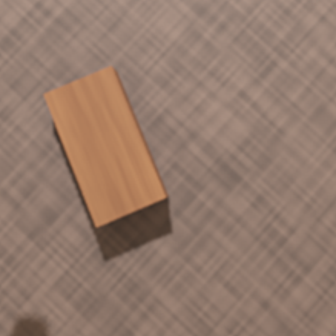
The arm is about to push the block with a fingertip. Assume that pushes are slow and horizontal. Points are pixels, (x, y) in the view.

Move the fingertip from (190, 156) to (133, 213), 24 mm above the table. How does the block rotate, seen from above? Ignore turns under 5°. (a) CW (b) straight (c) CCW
a
